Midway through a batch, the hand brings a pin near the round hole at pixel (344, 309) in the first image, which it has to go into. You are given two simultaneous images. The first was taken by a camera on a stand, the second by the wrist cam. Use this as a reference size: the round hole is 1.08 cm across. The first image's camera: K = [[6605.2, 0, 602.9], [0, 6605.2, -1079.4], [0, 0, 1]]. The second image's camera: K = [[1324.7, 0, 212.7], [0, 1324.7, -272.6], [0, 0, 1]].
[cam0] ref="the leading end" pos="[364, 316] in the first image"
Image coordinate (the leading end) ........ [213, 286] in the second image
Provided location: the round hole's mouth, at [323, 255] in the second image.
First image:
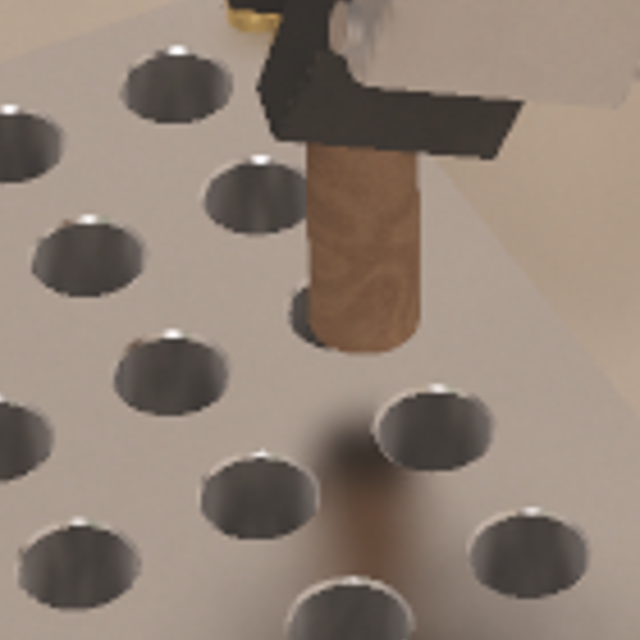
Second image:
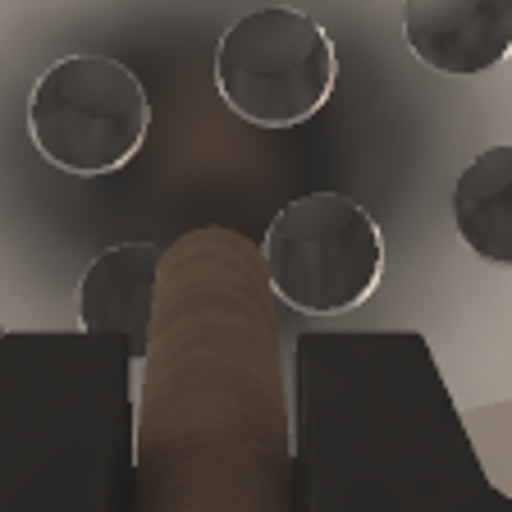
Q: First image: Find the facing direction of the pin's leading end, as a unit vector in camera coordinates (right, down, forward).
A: [-0.01, 0.86, 0.51]
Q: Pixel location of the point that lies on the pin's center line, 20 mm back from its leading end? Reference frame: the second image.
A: [213, 394]
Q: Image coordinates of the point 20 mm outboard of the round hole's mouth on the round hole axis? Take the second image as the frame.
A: [343, 348]
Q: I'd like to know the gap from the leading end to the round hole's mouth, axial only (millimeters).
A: 8
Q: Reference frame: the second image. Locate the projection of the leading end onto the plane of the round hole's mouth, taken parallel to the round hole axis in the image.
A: [213, 251]
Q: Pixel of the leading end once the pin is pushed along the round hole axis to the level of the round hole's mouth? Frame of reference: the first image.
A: [365, 383]
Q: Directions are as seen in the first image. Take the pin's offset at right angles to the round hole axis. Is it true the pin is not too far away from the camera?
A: Yes
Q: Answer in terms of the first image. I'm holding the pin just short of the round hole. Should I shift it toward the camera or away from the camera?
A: I should shift it away from the camera.
